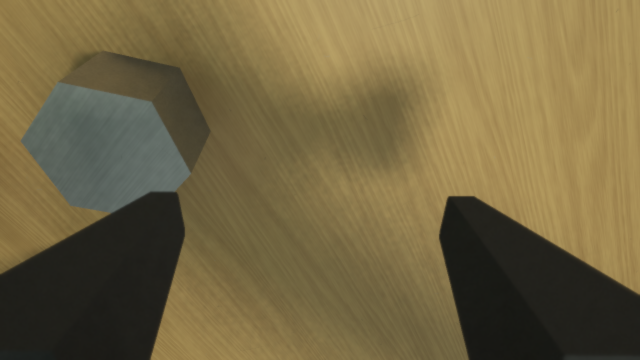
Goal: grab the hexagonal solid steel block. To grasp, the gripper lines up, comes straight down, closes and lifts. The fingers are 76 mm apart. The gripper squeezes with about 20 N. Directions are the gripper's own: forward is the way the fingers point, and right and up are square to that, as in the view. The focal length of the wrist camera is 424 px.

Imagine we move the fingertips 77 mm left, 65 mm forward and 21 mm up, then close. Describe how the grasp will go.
It slips out of the fingers as they lift.

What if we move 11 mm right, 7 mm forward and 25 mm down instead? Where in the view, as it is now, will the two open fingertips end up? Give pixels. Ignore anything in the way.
(231, 258) and (455, 260)

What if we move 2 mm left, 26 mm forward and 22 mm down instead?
(205, 217) and (410, 219)

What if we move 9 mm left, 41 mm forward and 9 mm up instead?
(182, 123) and (394, 126)

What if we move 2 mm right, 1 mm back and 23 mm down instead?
(197, 271) and (436, 274)

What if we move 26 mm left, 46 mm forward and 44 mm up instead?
(117, 17) and (352, 22)

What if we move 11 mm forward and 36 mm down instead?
(205, 273) and (417, 276)

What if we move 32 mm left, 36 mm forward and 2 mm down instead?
(120, 153) and (330, 156)
